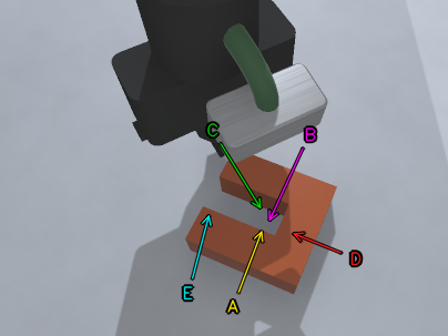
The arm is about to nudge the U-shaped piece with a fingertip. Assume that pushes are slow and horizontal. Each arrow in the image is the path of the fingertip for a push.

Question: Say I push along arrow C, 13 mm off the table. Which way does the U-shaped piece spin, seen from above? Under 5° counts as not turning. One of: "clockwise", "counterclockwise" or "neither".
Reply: clockwise
